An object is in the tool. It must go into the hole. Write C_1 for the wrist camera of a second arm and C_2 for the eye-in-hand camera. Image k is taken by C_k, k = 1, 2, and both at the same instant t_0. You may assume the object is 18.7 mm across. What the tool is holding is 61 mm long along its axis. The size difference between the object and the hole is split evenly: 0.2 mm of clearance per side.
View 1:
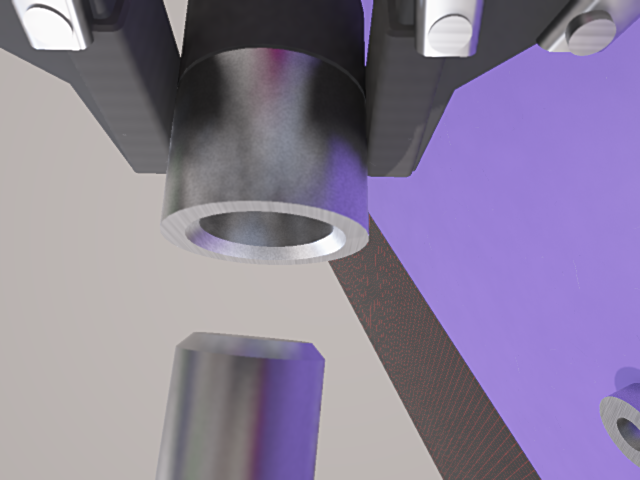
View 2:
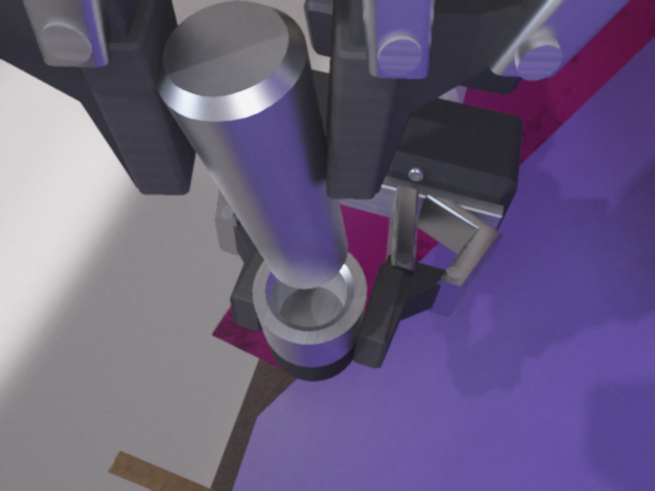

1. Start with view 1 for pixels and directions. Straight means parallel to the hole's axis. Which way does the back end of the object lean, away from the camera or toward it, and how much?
Away from the camera, 7 degrees.
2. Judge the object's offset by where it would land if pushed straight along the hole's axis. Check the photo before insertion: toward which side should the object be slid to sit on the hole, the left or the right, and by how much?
The right, 1.1 mm
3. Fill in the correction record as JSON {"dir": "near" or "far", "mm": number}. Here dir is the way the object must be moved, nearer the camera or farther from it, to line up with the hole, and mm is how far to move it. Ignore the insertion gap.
{"dir": "far", "mm": 2.6}
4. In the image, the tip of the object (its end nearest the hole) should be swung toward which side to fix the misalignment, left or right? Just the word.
left
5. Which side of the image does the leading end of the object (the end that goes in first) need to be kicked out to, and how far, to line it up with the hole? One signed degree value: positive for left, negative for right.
4°
